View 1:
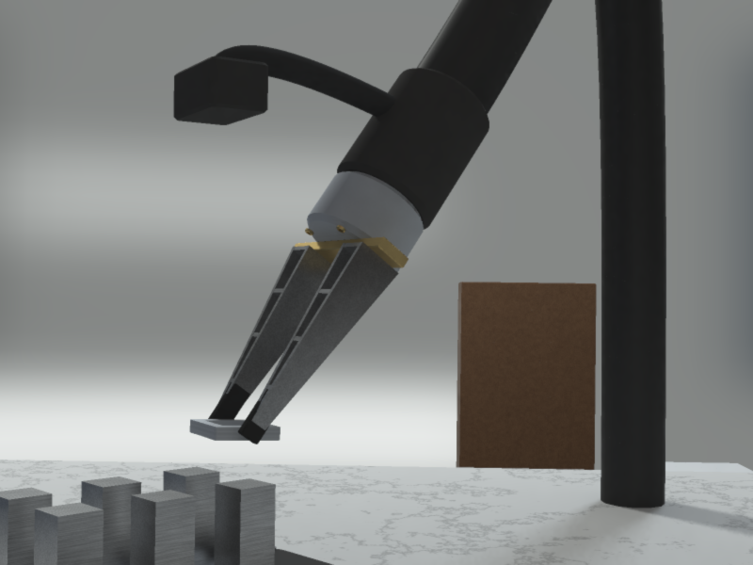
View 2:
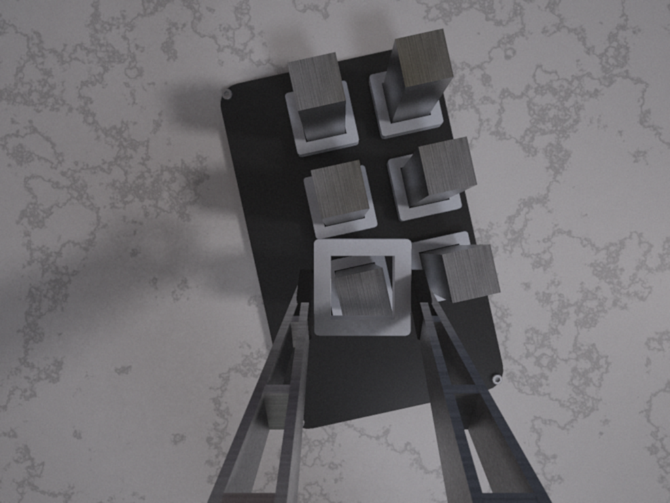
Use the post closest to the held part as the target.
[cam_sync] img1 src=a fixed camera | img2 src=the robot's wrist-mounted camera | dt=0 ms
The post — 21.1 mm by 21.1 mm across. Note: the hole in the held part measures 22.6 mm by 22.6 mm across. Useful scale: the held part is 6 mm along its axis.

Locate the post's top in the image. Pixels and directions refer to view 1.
(245, 483)
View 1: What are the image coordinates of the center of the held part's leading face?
(234, 436)
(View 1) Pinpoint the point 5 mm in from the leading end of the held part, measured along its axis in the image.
(234, 426)
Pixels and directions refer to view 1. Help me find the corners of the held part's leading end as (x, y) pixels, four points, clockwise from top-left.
(188, 432), (251, 432), (281, 440), (215, 441)
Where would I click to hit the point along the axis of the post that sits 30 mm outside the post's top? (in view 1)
(246, 422)
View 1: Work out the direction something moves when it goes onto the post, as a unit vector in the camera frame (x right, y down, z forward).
[-0.01, 1.00, -0.02]
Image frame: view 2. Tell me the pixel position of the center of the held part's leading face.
(361, 285)
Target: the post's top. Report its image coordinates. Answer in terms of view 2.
(363, 297)
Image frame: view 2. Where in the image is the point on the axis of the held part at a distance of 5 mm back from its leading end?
(362, 287)
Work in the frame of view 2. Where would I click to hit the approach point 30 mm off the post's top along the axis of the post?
(368, 307)
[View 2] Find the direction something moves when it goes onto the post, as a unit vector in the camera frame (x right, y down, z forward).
[0.00, 0.00, 1.00]
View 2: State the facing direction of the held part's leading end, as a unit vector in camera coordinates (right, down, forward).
[0.00, -0.06, 1.00]
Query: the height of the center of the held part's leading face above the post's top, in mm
24 mm
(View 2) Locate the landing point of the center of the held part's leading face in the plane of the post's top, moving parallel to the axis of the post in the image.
(358, 280)
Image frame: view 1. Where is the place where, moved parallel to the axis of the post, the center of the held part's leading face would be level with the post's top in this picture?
(233, 485)
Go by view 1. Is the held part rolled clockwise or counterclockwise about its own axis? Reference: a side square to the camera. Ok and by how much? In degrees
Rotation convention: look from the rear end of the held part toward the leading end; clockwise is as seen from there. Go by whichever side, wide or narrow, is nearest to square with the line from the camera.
Counterclockwise, 24 degrees
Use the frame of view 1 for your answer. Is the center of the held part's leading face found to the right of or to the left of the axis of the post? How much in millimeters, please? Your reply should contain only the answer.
Left, 6 mm
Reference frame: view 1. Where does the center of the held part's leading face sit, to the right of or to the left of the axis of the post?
Left
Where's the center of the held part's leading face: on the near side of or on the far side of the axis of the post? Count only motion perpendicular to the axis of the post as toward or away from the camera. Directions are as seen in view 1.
Near side
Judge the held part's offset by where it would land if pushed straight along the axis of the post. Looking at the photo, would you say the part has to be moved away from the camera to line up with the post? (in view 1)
Yes
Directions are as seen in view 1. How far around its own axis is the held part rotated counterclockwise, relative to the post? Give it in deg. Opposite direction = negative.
-12
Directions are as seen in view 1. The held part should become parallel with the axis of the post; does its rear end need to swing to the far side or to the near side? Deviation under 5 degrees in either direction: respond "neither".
neither
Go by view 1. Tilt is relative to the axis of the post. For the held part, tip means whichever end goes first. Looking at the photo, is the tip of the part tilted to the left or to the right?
To the left.
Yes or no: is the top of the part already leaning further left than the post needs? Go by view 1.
no
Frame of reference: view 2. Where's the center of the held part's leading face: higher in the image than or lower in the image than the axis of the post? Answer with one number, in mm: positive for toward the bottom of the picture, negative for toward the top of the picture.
-7
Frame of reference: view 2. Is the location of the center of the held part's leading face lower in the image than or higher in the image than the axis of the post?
Higher
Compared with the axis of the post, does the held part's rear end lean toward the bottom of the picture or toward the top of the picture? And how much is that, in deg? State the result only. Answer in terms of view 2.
Down, 3 degrees
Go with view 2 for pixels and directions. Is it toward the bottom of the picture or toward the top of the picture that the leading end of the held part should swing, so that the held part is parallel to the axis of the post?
Down
